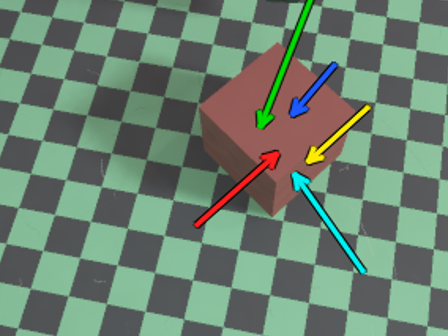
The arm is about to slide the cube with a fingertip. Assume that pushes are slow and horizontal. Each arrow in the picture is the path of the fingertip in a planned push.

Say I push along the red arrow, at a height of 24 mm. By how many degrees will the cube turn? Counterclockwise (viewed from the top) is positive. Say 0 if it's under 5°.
31
